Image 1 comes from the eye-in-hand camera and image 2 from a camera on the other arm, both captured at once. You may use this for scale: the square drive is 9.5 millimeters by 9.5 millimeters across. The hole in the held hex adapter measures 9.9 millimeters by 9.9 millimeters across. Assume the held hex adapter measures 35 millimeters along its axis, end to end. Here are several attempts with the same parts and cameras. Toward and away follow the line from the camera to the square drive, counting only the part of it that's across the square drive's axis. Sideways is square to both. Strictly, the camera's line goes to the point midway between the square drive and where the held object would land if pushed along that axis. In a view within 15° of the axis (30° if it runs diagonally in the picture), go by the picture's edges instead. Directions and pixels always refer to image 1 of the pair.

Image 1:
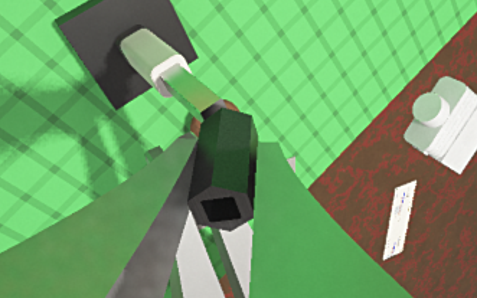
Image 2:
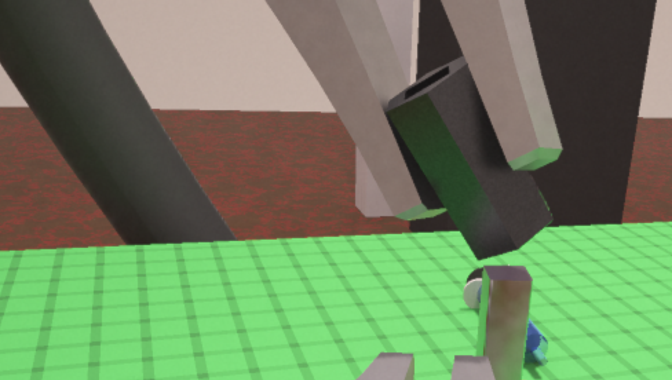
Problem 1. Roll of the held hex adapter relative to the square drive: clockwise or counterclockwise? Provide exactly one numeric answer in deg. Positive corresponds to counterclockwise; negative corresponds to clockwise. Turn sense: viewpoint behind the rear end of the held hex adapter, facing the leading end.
-6

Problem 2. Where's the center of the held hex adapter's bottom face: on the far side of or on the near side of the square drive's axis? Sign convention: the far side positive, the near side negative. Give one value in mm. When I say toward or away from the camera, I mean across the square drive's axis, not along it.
1.5

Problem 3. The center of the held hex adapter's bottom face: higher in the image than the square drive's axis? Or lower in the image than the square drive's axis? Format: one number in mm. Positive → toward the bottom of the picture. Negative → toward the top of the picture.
0.5

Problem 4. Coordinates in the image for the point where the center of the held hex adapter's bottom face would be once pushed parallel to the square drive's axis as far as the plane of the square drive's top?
(217, 118)

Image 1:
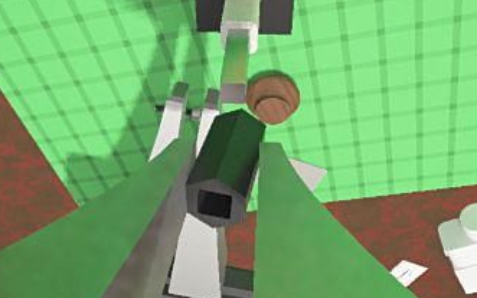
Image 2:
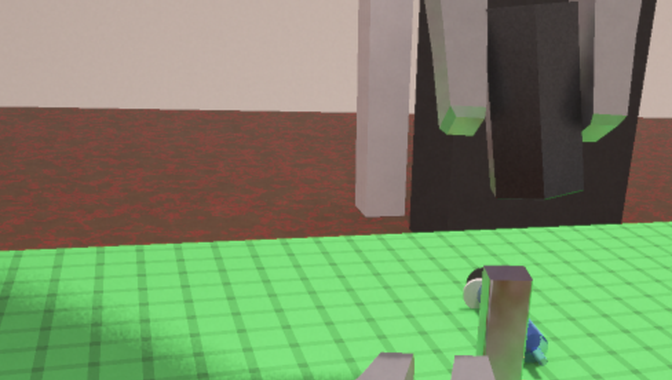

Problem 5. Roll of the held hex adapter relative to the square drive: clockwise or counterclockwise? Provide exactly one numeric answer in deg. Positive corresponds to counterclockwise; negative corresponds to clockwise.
-4

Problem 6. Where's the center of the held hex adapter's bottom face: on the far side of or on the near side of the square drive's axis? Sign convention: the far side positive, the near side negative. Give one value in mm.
1.8

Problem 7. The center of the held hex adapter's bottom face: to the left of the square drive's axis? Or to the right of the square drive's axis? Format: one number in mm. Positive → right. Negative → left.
3.9

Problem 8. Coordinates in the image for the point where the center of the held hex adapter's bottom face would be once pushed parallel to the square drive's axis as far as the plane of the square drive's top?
(242, 98)
